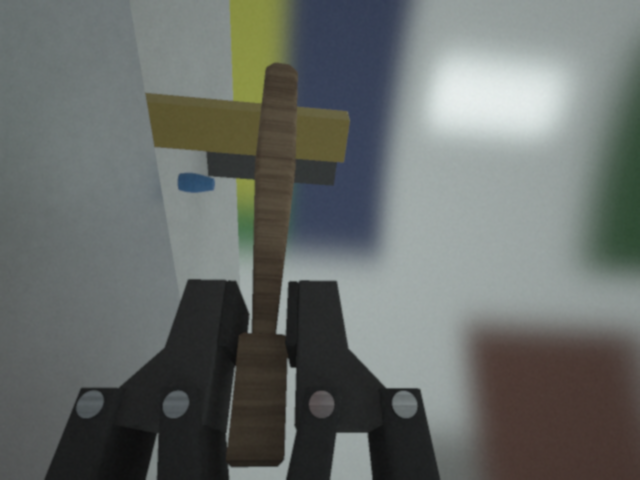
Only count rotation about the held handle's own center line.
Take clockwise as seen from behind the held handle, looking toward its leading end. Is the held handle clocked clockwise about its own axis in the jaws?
yes

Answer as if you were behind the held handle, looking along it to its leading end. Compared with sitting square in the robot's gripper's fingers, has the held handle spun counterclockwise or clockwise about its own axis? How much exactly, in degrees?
clockwise, 9°

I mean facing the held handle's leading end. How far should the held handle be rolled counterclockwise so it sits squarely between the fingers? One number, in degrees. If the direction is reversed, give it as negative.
-9
